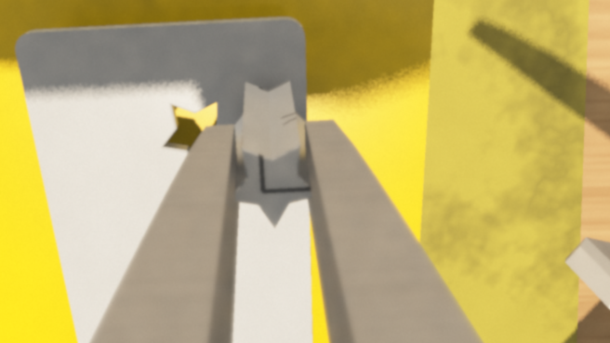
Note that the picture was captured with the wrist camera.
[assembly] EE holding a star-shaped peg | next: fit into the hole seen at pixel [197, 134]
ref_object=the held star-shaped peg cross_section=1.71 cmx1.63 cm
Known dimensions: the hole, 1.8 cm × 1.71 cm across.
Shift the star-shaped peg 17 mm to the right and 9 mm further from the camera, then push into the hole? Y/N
No. That move goes the wrong way. Shift the star-shaped peg 17 mm to the left and 9 mm further from the camera. Then push it straight in.
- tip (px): [268, 110]
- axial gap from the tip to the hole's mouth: 2 mm
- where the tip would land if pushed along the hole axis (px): [268, 108]
